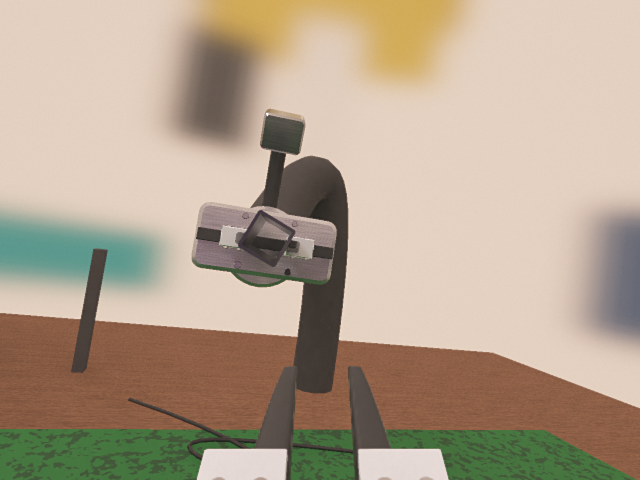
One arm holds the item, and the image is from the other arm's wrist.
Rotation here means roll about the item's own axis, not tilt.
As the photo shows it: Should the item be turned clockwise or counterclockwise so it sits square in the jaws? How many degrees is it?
22.2° counterclockwise
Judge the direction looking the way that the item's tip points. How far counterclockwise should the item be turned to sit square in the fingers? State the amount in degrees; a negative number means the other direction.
-22.2
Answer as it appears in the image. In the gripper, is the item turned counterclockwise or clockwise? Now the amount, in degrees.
22.2° clockwise
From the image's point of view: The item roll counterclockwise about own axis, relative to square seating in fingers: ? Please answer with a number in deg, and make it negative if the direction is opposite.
-22.2
